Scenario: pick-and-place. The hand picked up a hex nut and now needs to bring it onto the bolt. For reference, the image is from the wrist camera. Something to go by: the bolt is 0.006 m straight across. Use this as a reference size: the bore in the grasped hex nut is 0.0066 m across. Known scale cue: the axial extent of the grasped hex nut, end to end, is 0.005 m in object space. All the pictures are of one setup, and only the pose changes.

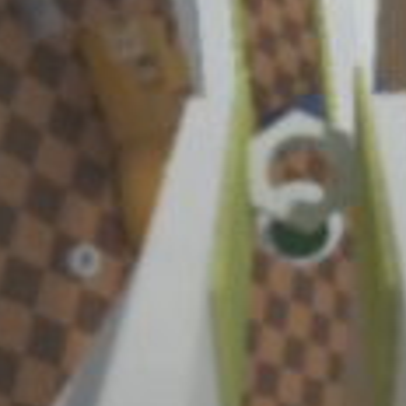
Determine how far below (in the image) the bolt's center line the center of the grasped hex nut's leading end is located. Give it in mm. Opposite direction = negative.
-5.3

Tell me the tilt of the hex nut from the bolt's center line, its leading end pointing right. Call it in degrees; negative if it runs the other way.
1

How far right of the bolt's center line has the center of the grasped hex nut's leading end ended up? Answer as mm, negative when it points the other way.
0.2

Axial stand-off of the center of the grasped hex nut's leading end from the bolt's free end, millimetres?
Hard to tell when looking along the axis: probably 0 to 11 mm. A side view would settle it.

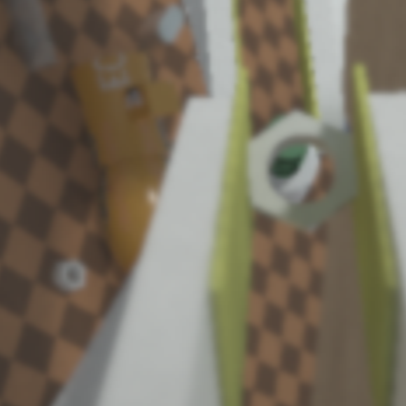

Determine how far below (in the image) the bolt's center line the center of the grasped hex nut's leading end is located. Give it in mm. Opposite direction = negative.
8.2

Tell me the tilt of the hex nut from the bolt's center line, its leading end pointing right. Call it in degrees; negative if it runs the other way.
3

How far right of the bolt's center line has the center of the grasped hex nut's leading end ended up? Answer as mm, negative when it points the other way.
0.6

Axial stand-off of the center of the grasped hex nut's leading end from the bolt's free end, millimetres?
Hard to tell when looking along the axis: probably 22 to 34 mm. A side view would settle it.

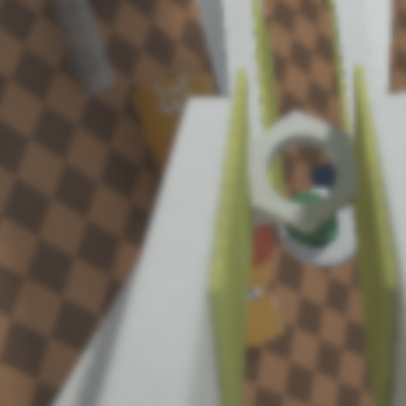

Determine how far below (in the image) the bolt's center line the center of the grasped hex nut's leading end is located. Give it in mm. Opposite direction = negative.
-3.2

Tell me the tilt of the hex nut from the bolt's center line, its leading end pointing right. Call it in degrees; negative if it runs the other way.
-4

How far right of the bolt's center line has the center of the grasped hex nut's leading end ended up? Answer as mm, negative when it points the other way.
0.1

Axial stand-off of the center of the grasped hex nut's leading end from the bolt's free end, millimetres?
Hard to tell when looking along the axis: probably 9 to 20 mm. A side view would settle it.

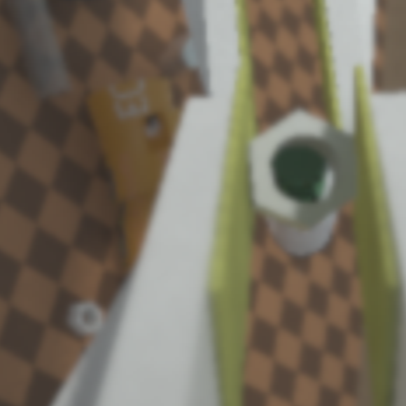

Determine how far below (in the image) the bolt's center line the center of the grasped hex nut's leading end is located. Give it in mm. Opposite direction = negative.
2.3

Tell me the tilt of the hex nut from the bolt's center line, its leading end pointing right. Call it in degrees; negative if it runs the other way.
-7

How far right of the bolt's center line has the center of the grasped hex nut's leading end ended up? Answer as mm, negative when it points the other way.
0.0

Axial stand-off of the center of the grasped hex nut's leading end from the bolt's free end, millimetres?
Hard to tell when looking along the axis: probably 0 to 10 mm. A side view would settle it.

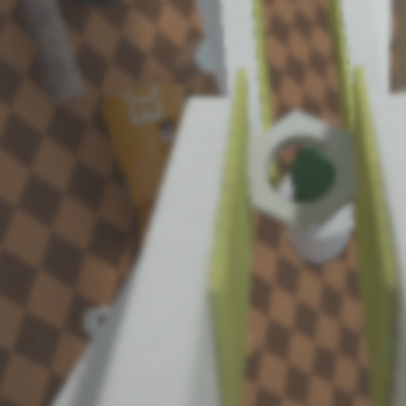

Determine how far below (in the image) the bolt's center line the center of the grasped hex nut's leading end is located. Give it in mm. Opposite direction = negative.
1.0

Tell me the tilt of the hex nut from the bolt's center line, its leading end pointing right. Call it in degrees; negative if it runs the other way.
-1

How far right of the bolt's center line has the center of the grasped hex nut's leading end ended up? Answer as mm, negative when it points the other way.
-1.6

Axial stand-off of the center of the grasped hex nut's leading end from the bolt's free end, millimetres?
Hard to tell when looking along the axis: probably 1 to 12 mm. A side view would settle it.

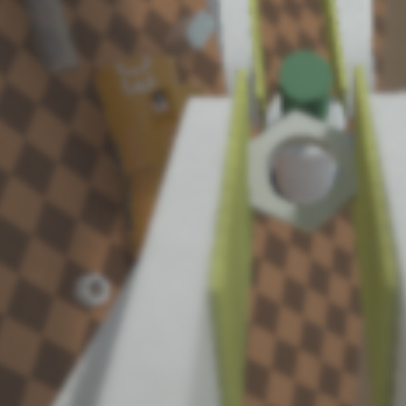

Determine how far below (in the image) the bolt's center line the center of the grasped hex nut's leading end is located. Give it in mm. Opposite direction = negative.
12.1

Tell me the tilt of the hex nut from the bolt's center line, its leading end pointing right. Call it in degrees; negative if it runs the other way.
2

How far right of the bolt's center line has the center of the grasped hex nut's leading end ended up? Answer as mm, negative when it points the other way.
-0.1
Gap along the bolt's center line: 6.0 mm

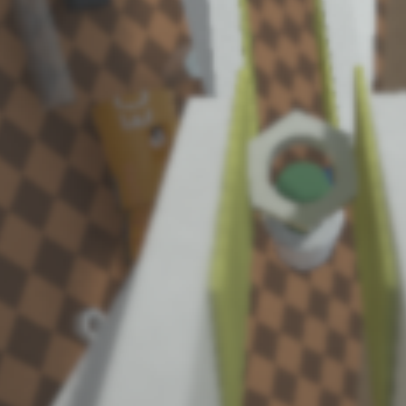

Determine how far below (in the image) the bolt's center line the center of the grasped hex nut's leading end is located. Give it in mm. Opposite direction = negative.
0.0

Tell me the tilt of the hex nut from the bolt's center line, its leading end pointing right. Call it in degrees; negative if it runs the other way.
0

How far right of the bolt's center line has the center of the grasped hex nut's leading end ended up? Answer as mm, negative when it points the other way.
0.0

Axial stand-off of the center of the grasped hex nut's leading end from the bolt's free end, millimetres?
Hard to tell when looking along the axis: probably 6 to 17 mm. A side view would settle it.
